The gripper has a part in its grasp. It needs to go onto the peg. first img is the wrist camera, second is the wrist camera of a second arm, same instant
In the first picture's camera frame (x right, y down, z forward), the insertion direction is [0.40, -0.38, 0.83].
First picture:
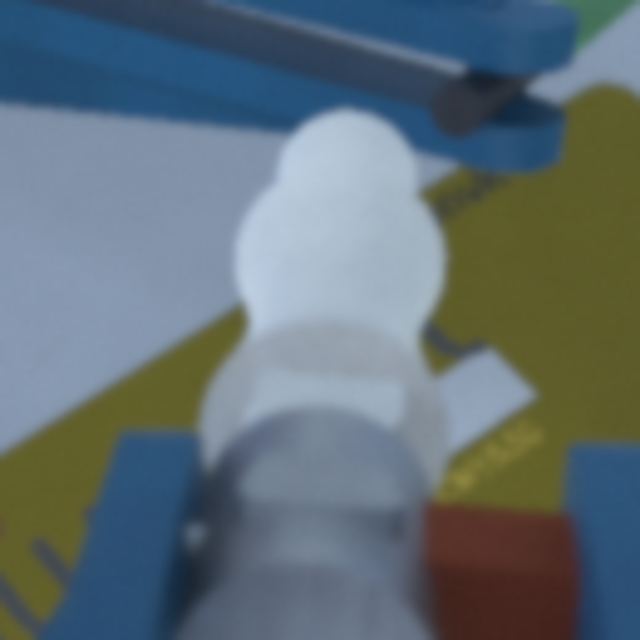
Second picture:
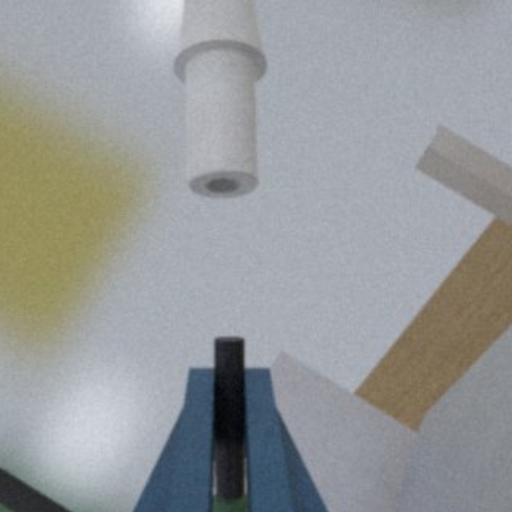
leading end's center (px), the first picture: [347, 176]
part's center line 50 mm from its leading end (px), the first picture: [326, 417]
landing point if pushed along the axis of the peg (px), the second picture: [224, 339]
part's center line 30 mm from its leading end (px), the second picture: [219, 19]
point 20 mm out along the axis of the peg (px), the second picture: [228, 223]
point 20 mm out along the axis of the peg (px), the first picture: [382, 168]
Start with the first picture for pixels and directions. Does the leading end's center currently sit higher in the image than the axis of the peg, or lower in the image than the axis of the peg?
higher
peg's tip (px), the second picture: [229, 338]
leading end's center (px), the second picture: [223, 185]
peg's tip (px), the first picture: [456, 110]
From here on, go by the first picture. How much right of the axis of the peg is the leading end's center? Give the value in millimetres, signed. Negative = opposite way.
-0.9
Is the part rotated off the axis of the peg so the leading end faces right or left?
left
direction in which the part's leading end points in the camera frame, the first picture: [0.06, -0.43, 0.90]
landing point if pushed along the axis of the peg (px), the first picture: [447, 99]
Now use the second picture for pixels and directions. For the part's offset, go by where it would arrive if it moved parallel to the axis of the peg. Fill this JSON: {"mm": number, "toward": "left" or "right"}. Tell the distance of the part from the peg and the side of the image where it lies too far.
{"mm": 0.9, "toward": "left"}
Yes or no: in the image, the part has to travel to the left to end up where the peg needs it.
No
